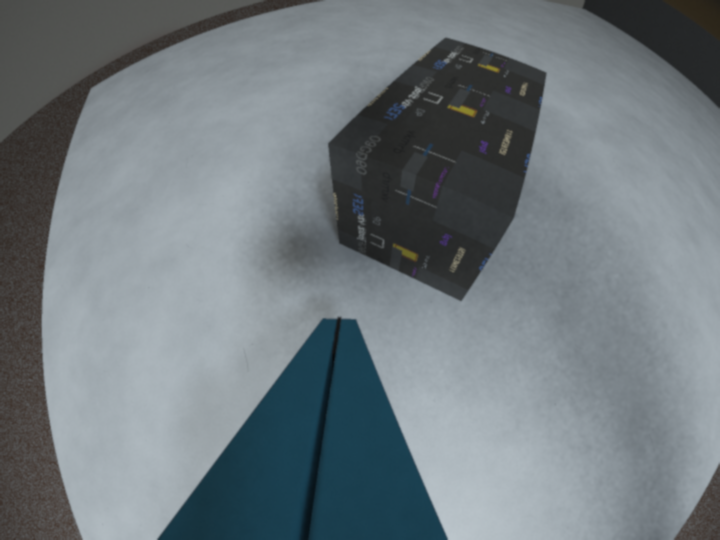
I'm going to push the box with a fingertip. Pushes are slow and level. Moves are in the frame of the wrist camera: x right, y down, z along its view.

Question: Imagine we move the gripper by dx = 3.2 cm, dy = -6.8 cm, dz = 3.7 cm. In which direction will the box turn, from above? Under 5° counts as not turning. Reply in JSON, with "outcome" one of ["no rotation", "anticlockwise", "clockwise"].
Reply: {"outcome": "no rotation"}

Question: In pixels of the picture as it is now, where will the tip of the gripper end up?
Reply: [405, 188]

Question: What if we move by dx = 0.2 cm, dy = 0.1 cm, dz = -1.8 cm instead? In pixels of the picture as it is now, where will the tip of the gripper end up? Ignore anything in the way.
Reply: [342, 348]

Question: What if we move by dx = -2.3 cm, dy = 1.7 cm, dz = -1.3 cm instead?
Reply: [277, 383]
